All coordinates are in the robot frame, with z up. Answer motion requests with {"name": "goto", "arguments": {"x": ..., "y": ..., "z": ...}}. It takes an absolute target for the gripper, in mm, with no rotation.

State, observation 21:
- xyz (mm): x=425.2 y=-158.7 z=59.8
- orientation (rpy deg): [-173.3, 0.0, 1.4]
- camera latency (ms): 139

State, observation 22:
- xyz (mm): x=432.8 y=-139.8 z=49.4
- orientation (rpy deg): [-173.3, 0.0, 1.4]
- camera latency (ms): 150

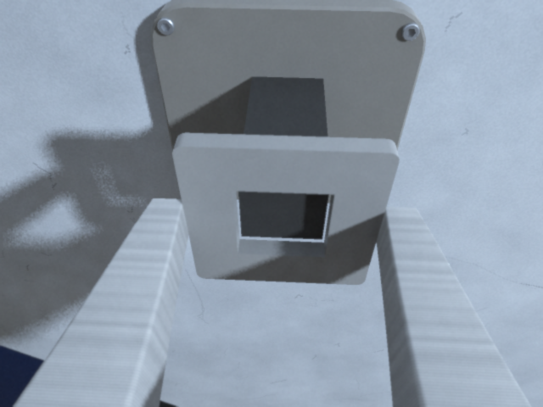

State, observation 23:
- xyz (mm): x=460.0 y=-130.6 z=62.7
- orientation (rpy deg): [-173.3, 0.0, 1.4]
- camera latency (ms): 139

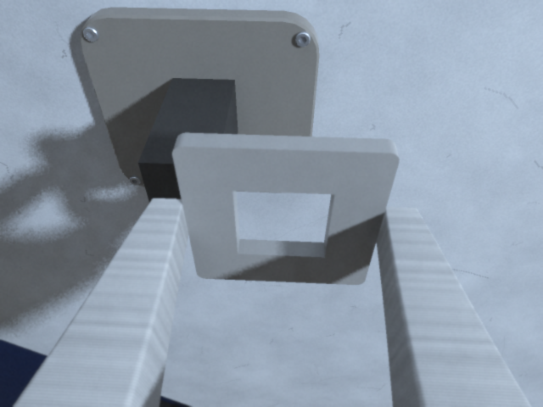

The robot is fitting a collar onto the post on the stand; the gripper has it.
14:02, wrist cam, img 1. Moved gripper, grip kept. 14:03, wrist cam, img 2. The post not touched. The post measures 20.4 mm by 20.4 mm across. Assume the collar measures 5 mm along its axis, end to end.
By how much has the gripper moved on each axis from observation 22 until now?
x=27.2 y=9.2 z=13.3

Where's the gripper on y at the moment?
-130.6
